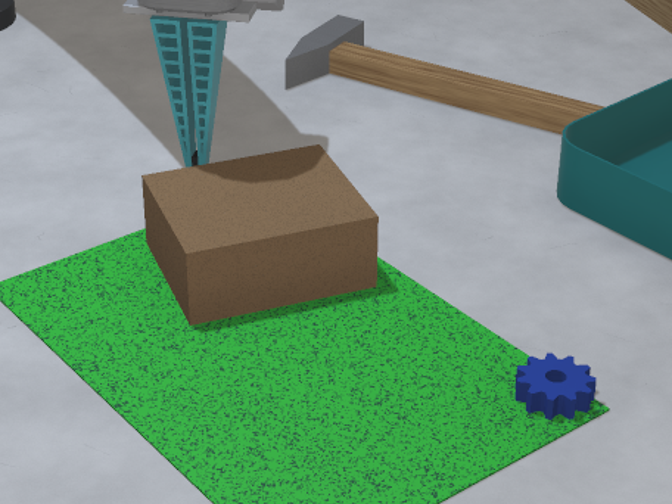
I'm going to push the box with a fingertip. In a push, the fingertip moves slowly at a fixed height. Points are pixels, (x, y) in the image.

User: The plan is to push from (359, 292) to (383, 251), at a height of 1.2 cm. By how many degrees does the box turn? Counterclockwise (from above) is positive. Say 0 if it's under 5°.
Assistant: 21
